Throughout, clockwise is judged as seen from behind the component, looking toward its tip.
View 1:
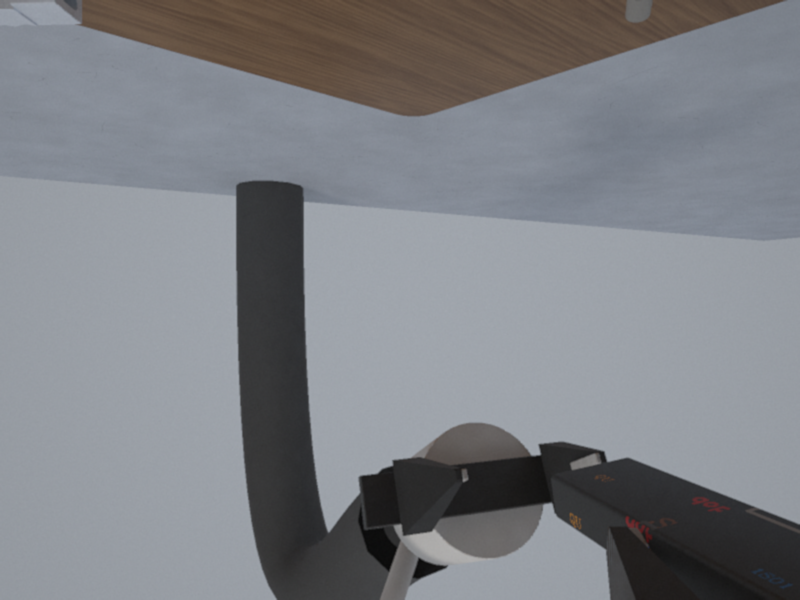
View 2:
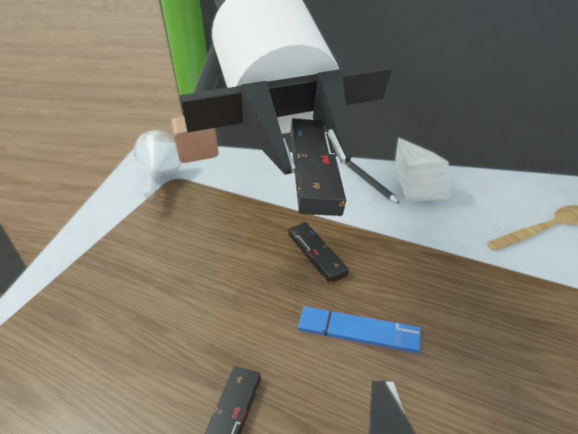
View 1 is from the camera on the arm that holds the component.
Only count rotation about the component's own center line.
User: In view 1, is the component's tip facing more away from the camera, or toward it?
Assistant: away

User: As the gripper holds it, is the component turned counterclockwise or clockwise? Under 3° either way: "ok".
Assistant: counterclockwise
